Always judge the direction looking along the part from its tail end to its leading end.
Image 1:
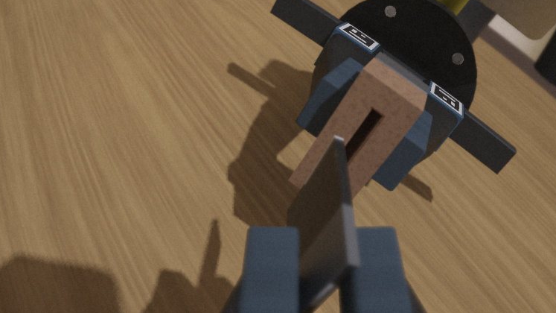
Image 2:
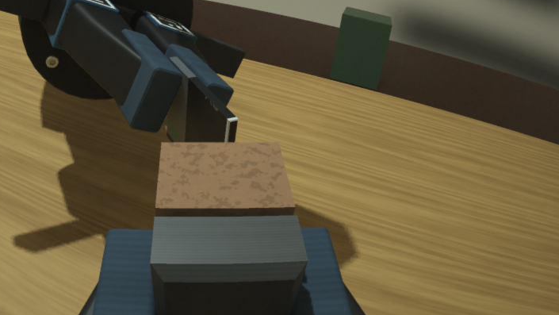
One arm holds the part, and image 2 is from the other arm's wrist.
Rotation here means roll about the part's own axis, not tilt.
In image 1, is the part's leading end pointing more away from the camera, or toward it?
away

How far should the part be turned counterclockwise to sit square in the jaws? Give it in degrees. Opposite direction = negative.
24

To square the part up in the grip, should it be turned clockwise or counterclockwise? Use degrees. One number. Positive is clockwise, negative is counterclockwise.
-24

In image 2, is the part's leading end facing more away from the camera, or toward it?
toward
